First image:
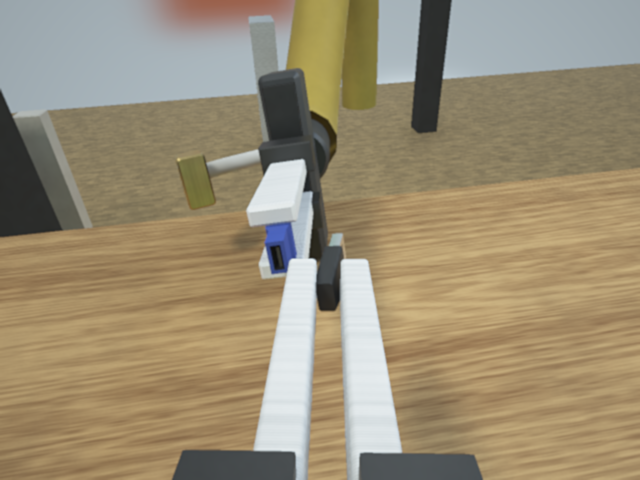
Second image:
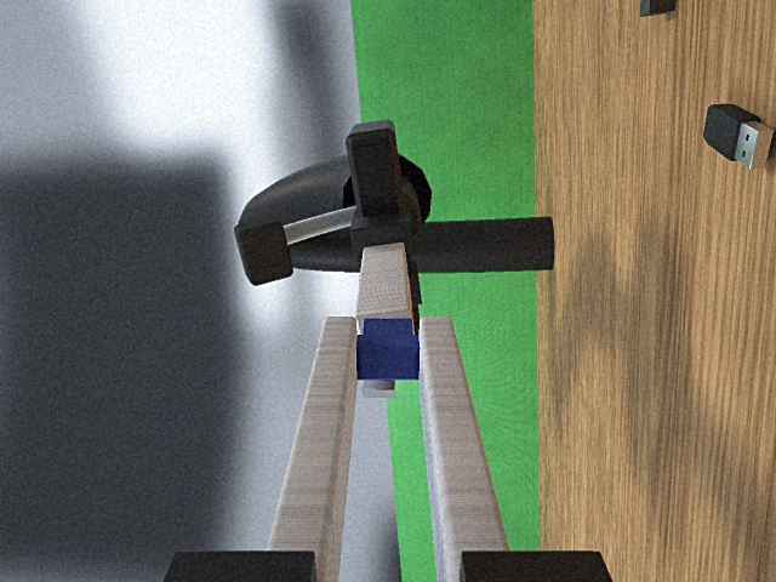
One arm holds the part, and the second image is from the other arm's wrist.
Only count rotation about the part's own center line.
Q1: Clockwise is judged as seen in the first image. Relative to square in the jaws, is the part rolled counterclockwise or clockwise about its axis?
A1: Counterclockwise
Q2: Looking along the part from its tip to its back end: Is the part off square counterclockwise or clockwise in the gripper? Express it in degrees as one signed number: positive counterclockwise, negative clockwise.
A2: -8
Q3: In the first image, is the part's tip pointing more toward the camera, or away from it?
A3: Away
